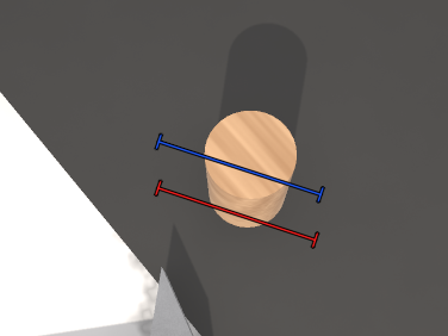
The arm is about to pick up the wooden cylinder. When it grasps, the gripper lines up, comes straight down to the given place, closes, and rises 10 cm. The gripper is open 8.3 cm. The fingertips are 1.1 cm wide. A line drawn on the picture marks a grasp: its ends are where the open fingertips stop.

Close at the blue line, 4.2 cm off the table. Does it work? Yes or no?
Yes
